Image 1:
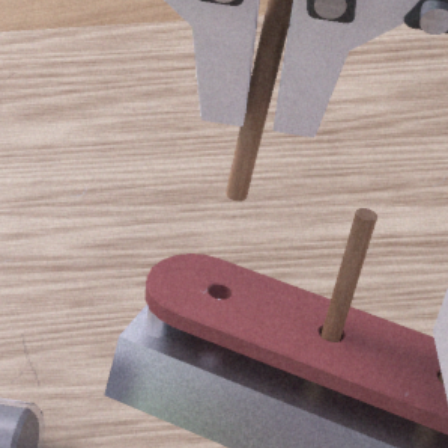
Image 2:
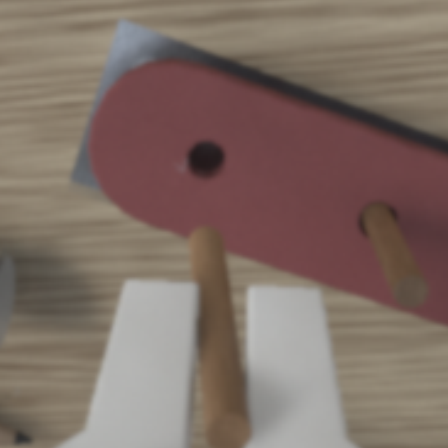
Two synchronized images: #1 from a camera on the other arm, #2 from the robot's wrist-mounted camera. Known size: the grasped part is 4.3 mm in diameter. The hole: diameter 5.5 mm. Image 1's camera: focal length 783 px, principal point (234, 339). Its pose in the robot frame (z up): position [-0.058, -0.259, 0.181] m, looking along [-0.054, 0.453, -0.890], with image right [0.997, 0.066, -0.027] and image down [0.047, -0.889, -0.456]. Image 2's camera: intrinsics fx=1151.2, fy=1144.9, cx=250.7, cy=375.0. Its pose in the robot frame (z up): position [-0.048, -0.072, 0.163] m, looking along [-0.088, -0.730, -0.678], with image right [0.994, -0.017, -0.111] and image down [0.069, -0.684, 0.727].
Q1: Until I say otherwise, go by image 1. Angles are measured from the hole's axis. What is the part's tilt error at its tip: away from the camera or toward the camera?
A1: The tip is off by 7° away from the camera.
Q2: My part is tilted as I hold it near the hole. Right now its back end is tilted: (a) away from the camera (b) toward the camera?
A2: b
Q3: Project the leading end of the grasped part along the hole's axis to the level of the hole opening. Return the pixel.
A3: (218, 300)
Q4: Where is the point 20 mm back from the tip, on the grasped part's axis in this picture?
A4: (257, 105)
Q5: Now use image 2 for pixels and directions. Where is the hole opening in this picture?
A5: (206, 160)
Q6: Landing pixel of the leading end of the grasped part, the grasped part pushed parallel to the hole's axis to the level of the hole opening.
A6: (206, 185)
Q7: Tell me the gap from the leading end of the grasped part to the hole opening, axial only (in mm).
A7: 27.0
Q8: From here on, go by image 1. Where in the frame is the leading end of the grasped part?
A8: (236, 194)
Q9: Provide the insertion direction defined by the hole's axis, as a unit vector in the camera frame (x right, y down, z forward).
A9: [-0.14, 0.75, 0.65]
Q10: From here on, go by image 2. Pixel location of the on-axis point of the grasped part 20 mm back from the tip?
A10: (215, 319)
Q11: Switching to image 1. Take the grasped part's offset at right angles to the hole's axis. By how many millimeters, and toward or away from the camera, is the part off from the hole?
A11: 3.6 mm toward the camera.
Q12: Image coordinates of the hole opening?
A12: (220, 291)
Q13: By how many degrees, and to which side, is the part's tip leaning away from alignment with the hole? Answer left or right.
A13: 3 degrees, left
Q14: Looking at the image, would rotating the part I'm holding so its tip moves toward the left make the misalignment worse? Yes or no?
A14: Yes
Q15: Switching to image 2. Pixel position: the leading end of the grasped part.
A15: (206, 242)
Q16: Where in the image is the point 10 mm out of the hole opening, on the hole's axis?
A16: (206, 178)
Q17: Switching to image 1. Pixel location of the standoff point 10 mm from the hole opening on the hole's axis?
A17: (226, 254)
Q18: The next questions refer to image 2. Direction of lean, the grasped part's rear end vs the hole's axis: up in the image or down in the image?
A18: down
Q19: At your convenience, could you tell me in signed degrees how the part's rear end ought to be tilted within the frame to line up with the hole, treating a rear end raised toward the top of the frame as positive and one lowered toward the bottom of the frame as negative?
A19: +7°
